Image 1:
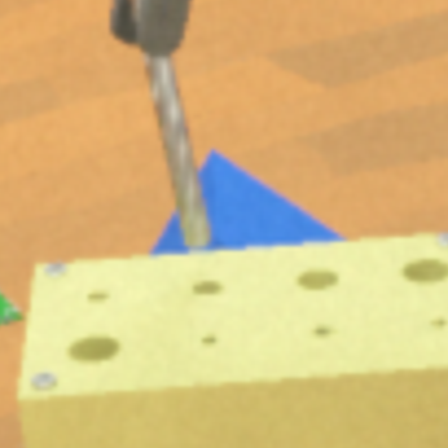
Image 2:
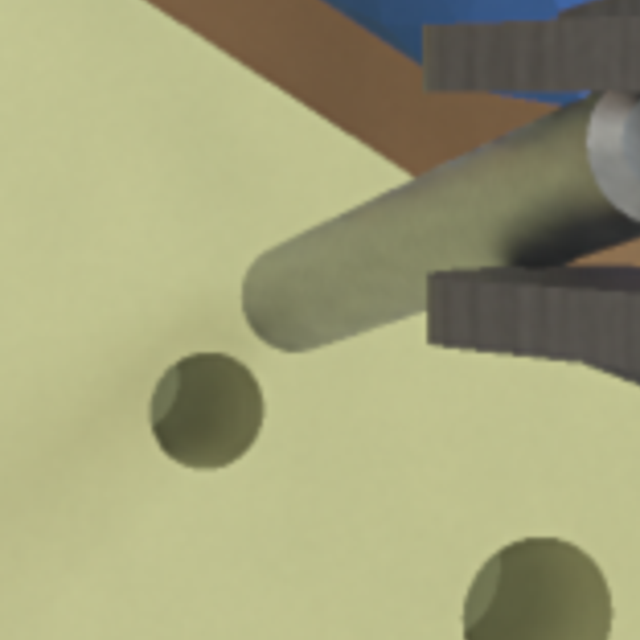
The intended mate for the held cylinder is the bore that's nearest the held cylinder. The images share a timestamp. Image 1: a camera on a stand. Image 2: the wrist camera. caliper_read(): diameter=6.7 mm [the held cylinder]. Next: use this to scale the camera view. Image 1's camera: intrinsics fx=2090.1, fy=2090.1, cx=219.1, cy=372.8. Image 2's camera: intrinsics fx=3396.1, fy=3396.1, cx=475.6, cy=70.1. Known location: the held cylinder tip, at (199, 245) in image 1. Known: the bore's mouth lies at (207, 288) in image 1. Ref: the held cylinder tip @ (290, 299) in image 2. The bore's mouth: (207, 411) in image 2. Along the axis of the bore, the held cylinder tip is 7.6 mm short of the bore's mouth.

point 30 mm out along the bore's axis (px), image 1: (197, 173)
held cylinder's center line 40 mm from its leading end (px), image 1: (164, 86)
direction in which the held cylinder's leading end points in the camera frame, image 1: [0.20, 0.90, 0.38]
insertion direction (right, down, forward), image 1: [0.08, 0.87, 0.49]
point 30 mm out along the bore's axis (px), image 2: (348, 463)
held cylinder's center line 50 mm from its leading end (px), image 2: (537, 198)
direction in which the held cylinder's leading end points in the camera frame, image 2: [-0.28, 0.16, 0.95]
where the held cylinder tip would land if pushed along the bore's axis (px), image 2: (256, 291)
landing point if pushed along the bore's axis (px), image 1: (202, 273)

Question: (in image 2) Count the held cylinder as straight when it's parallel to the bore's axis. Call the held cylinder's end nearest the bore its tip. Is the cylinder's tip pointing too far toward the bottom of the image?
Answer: Yes

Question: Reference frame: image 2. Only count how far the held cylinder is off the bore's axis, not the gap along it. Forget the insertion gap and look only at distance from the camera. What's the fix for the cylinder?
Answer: Move it toward the camera.

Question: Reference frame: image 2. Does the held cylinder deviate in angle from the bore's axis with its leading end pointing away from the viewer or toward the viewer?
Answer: away

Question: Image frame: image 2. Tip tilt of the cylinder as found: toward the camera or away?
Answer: As found, the tip is tilted 5.4° away from the camera.

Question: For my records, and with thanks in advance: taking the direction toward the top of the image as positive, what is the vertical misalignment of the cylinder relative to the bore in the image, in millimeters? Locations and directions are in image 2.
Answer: +8 mm
